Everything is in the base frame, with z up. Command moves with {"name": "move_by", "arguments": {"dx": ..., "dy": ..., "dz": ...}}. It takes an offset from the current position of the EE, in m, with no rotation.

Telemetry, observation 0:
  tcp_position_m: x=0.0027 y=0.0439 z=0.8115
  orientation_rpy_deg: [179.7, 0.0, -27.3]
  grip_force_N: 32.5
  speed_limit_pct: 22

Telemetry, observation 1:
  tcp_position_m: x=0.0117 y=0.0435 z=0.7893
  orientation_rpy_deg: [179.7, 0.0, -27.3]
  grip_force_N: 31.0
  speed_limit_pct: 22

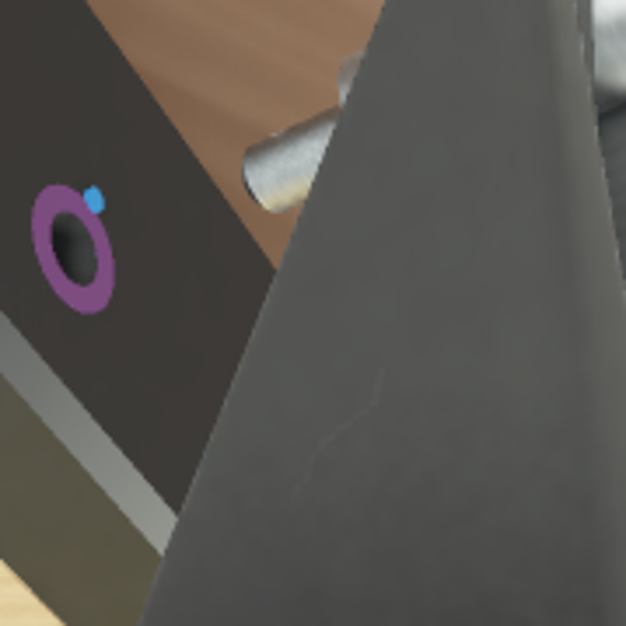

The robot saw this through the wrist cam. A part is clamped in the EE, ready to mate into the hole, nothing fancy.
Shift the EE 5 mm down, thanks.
{"name": "move_by", "arguments": {"dx": 0.0000, "dy": 0.0000, "dz": -0.0050}}
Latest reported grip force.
31.0 N
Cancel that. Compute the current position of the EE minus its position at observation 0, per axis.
x=0.0090 y=-0.0004 z=-0.0222
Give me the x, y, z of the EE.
x=0.0117 y=0.0435 z=0.7893
